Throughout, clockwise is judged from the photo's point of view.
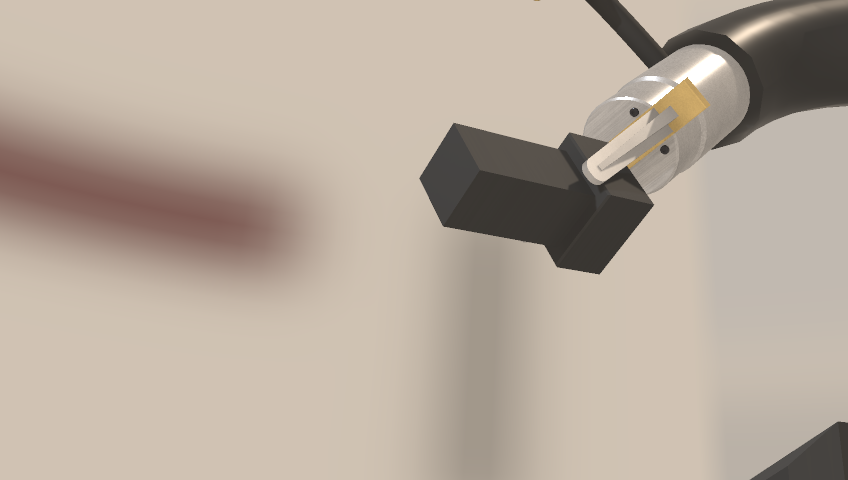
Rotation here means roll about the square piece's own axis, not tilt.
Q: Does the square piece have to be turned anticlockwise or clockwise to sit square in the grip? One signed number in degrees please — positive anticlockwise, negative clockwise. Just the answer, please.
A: -17
